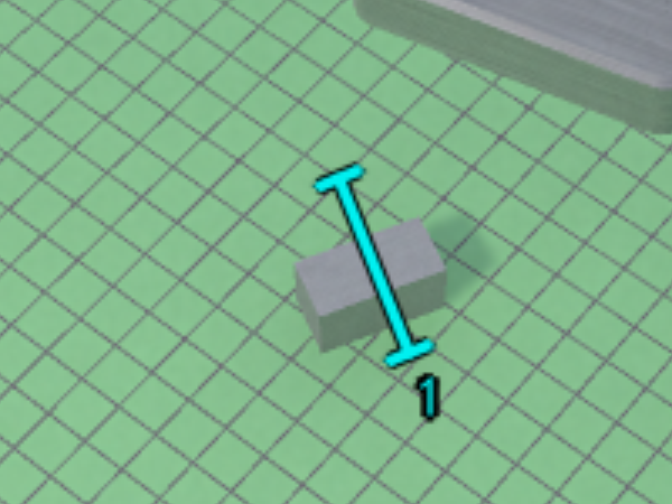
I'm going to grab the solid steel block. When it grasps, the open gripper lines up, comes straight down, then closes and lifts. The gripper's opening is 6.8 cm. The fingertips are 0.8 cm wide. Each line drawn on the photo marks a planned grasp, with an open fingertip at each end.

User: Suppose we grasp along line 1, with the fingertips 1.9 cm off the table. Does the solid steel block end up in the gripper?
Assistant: Yes
